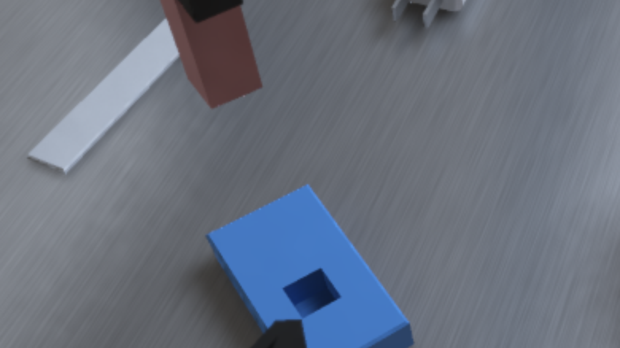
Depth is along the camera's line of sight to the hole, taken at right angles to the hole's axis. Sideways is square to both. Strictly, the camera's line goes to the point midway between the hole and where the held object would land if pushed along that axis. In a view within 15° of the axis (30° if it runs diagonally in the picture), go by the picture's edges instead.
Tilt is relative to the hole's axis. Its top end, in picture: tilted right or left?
right
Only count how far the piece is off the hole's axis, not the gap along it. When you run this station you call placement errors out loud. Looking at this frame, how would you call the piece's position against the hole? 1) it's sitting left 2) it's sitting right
1
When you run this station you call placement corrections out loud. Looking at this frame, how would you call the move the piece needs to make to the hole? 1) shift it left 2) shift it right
2
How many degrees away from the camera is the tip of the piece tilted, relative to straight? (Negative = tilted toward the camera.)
-3°
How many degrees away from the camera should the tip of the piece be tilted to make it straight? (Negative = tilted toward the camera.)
3°
